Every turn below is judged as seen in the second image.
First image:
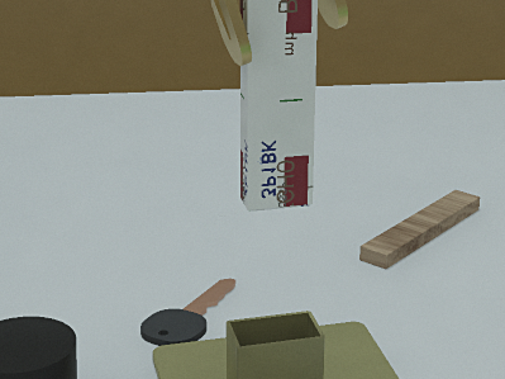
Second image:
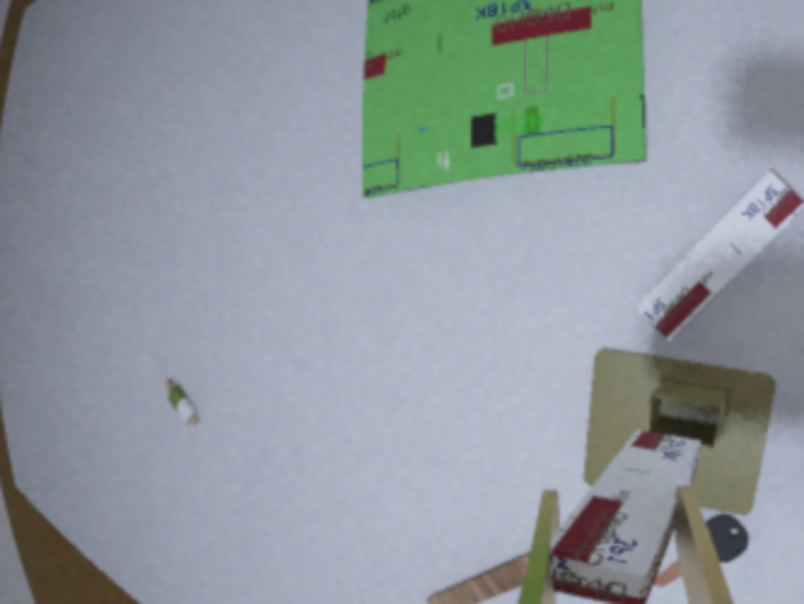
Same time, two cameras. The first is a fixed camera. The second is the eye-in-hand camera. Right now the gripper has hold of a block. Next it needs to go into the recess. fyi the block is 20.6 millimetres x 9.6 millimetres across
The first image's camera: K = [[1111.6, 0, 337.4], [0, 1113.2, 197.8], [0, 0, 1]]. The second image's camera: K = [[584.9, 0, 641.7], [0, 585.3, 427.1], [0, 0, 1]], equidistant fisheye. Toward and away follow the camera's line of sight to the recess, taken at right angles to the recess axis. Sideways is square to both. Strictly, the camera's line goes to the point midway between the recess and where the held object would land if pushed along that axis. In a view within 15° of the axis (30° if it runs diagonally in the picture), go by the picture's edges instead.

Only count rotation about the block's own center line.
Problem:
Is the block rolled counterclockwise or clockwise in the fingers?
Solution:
clockwise
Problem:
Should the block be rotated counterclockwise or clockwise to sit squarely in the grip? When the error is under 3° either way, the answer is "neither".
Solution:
counterclockwise
